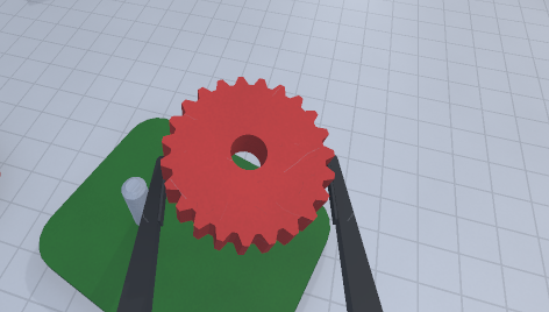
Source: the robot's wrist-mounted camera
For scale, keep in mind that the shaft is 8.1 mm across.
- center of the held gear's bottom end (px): (244, 167)
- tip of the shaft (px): (132, 185)
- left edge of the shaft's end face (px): (125, 187)
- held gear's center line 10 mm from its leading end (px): (247, 156)
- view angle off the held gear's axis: 20.1 deg
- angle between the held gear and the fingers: 84.7 deg
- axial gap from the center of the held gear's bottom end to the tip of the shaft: 11.9 mm
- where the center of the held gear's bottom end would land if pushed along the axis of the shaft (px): (244, 186)
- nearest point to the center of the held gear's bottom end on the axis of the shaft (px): (125, 167)

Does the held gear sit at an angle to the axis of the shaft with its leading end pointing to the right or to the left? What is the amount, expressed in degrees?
3.4 deg left

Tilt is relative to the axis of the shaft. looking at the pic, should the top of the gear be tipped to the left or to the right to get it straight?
left

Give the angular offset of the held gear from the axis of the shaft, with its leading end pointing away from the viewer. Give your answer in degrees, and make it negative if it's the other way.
+11.3

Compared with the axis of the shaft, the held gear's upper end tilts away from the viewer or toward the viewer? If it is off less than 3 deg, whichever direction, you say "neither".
toward

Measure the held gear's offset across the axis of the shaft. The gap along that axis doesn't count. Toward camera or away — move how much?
10.4 mm away from the camera.

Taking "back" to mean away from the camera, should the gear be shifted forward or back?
back
